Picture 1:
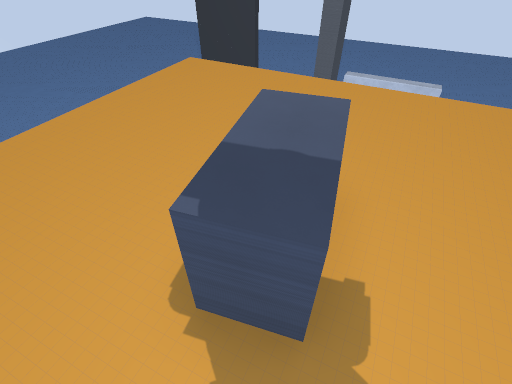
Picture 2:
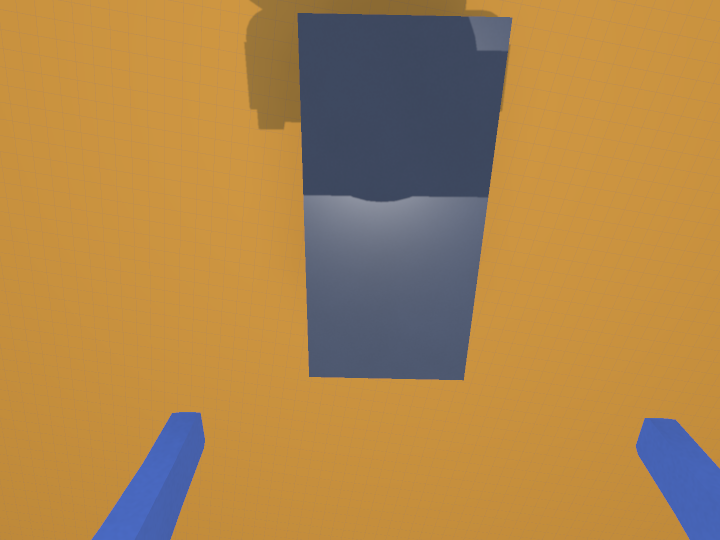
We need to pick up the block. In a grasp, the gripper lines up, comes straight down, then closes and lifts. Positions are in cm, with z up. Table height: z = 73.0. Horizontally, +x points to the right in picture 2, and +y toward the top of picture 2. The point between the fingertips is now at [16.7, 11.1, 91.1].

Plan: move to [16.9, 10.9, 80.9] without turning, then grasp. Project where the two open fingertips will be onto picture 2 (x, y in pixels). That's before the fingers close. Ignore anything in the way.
[295, 225] and [501, 227]

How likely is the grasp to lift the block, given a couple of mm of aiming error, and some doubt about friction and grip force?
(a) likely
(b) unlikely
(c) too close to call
c

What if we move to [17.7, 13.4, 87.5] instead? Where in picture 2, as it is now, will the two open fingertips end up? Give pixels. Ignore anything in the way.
[283, 221] and [629, 224]

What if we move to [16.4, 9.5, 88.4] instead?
[236, 395] and [553, 399]

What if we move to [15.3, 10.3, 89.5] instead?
[161, 398] and [522, 402]
